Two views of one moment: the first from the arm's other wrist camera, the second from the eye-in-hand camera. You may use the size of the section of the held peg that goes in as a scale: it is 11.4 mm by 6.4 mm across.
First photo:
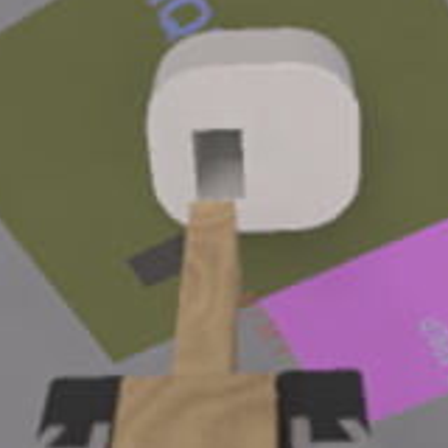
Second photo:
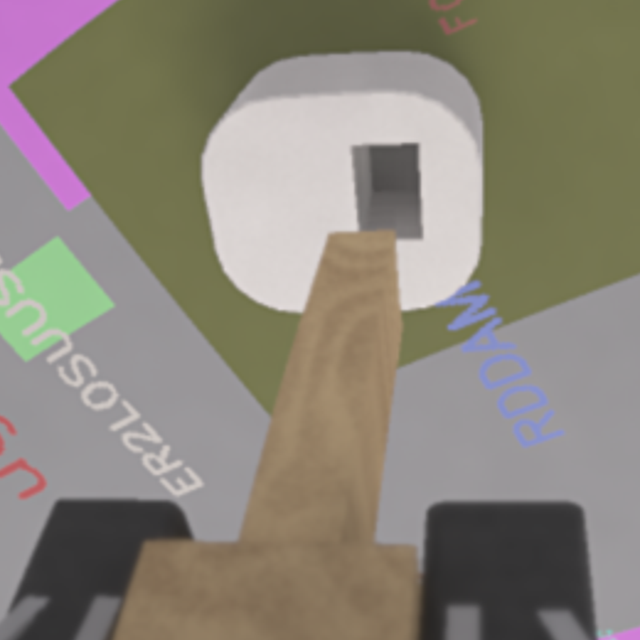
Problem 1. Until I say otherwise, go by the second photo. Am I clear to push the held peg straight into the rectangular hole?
Yes. It's lined up and straight, so push it straight in.
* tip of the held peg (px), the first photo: (215, 235)
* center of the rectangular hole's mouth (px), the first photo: (219, 165)
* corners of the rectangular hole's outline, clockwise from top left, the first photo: (191, 130), (241, 128), (245, 198), (197, 200)
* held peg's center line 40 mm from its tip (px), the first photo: (203, 427)
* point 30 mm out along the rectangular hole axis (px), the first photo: (212, 267)
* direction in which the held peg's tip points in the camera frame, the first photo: [0.02, -0.64, 0.77]
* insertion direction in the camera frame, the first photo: [0.02, -0.64, 0.77]
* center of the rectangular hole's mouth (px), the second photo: (387, 193)
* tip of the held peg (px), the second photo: (366, 281)
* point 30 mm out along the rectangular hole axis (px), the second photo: (355, 337)
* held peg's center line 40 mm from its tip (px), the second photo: (300, 620)
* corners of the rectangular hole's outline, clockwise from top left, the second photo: (350, 145), (419, 142), (423, 239), (359, 241)
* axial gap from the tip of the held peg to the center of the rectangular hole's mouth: 21.1 mm
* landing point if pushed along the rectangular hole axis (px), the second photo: (387, 190)
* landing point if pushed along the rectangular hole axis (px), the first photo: (219, 167)
